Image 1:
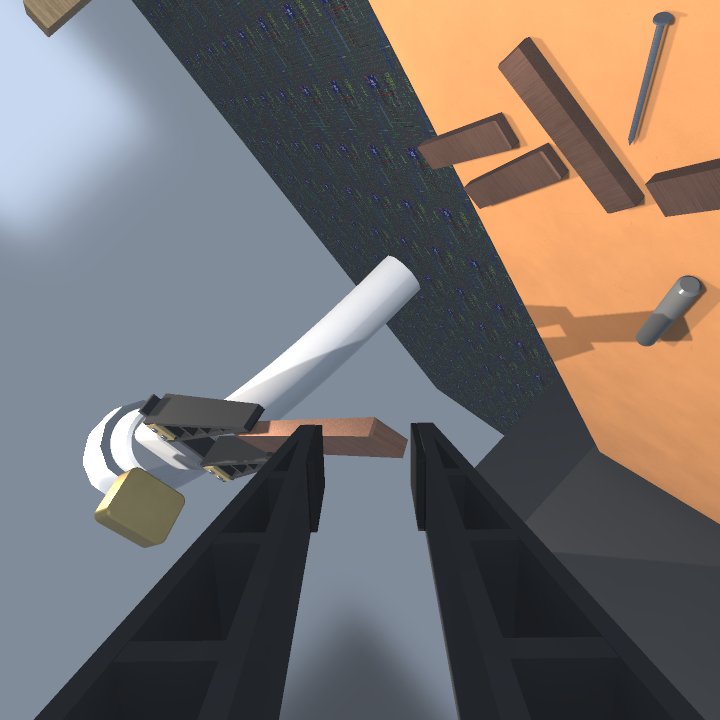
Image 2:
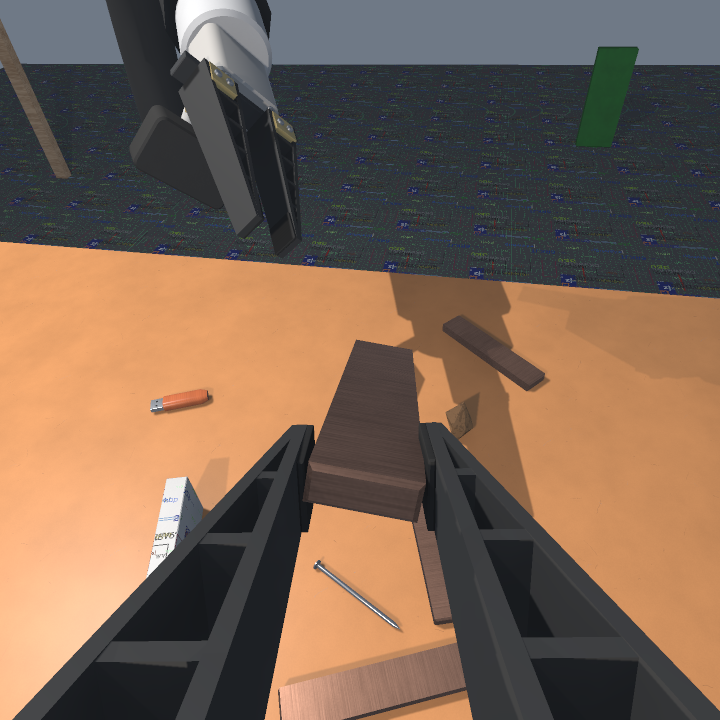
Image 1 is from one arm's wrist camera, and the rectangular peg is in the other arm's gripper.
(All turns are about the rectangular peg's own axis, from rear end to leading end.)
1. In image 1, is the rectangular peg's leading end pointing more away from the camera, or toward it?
toward

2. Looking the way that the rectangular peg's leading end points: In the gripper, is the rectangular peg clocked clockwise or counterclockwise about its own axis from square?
clockwise

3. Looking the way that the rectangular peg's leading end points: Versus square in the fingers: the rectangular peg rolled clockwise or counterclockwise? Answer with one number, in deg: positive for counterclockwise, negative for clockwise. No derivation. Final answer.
-11

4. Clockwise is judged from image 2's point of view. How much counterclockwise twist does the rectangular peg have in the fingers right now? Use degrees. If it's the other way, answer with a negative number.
-11

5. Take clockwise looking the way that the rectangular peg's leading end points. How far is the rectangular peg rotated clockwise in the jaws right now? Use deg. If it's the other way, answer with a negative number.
11
